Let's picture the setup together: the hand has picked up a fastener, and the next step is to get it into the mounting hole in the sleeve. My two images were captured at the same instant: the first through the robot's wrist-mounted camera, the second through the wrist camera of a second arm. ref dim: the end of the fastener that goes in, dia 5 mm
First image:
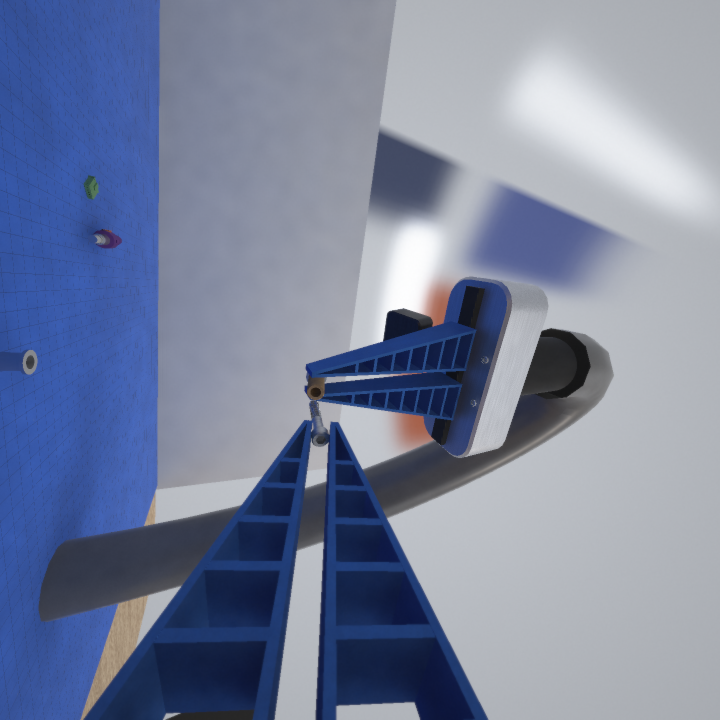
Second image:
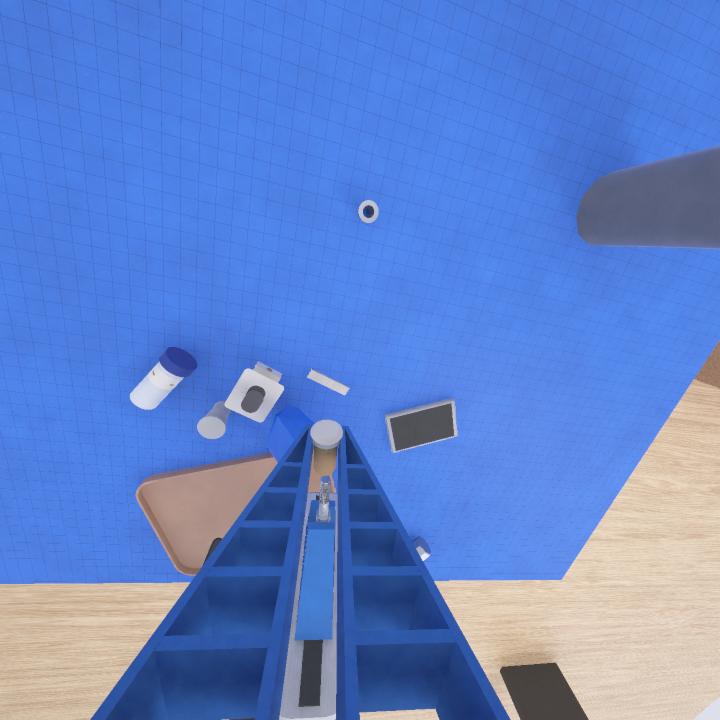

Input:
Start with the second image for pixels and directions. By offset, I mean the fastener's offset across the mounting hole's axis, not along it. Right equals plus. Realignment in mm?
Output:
-0.8 mm
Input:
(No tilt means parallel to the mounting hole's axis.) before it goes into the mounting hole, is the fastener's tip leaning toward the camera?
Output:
no
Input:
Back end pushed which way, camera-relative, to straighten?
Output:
Away from the camera.
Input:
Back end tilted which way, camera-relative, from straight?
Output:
Toward the camera.
